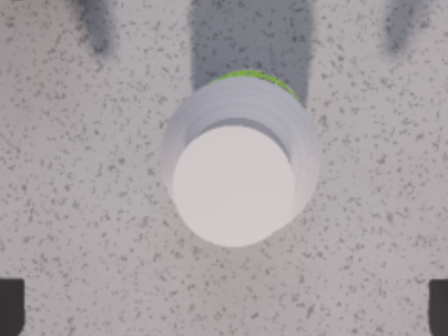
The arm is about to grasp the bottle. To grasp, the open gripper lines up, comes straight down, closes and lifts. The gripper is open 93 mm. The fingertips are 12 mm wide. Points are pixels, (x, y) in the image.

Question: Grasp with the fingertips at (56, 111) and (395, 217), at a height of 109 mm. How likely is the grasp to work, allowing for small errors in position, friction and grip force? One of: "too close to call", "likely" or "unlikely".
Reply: likely
